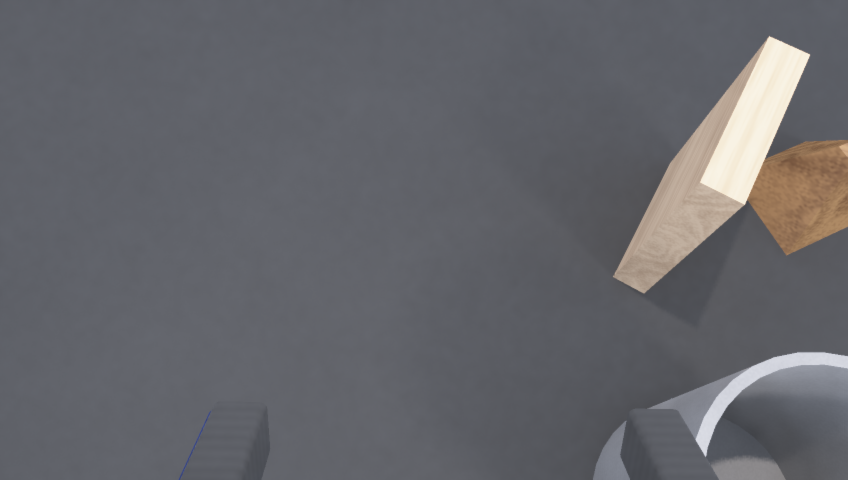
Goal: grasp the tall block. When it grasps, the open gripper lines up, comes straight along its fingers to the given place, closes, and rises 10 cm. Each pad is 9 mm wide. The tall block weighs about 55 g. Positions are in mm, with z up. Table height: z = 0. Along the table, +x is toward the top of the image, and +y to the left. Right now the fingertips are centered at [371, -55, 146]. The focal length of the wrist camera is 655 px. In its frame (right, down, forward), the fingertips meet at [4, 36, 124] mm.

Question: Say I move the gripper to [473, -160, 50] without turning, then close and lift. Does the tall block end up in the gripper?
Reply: Yes.

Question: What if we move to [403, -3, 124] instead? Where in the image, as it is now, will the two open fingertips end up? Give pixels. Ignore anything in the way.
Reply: [72, 296] and [358, 302]

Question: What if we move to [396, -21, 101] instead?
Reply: [179, 350] and [433, 355]

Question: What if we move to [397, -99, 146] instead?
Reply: [493, 295] and [815, 302]
